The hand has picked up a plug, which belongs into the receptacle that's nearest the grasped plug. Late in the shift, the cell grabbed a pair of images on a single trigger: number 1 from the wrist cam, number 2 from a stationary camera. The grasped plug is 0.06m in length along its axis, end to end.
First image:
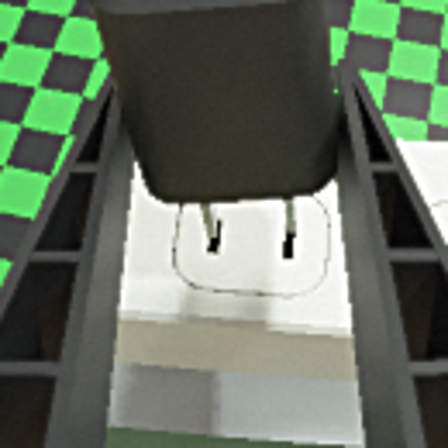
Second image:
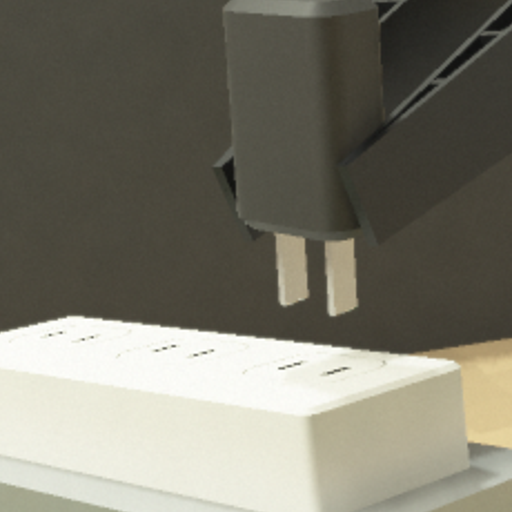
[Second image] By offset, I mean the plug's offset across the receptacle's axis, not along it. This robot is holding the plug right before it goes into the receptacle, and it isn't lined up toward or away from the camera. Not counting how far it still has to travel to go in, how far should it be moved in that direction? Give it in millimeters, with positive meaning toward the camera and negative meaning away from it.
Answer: +1.9 mm

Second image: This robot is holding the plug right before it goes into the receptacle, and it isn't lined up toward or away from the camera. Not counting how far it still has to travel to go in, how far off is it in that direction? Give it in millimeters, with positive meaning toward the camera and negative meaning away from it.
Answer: -1.9 mm

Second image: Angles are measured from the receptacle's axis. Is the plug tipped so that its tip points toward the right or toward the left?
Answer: Its tip points toward the left.

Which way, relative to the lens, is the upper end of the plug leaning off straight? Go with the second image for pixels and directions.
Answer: Toward the lens

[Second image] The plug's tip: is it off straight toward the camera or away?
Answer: Away, by 7°.

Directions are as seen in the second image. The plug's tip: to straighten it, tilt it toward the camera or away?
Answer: Toward, by 7°.

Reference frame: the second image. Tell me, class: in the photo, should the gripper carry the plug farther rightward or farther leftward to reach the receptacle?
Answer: It should carry it farther leftward.
